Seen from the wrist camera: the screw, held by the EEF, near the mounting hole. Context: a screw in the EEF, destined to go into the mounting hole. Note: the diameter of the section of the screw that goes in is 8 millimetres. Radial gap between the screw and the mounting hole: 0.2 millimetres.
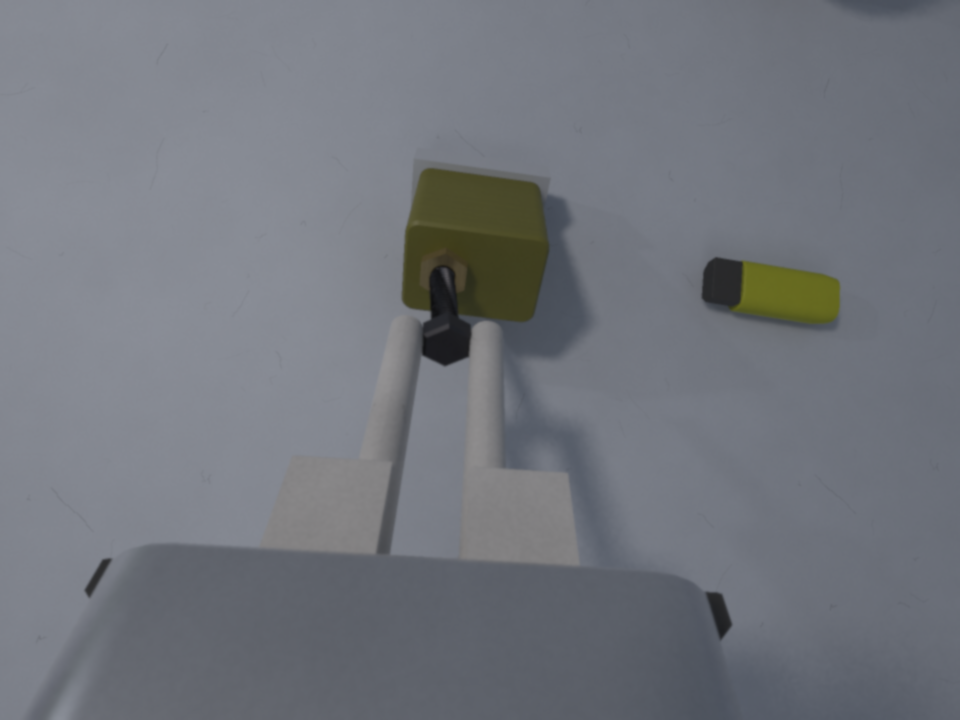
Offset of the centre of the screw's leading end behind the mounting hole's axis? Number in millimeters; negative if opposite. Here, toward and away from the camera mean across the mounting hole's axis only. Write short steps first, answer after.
Tip at (441, 277), mounting hole at (443, 276)
Gap along the axis ≈ 6.3 mm
Pushed straight in, it lands at (443, 267)
Its miss has a component of 9.2 px toward the viewer
Scale that way ≈ 2.77 px/mm
Offset = 9.2 / 2.77 = 3.3 mm
Final answer: -3.3
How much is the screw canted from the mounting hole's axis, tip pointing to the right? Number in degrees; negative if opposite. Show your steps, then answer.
Tip at (441, 277)
30 mm back along its center line: (446, 338)
If it were straight, that would be at (433, 337)
The difference has a component of 12.7 px to the right
At about 3.82 px/mm, that's 12.7 / 3.82 = 3.3 mm
Its rear end leans asin(3.3 / 30) = 6° that way, so its tip points to the left
Final answer: -6
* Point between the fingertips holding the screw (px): (446, 337)
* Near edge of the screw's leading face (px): (443, 266)
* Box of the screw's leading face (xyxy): [429, 266, 454, 288]
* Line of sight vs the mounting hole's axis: 31°
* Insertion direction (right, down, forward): [0.02, -0.64, 0.77]
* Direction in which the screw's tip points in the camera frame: [-0.09, -0.65, 0.76]
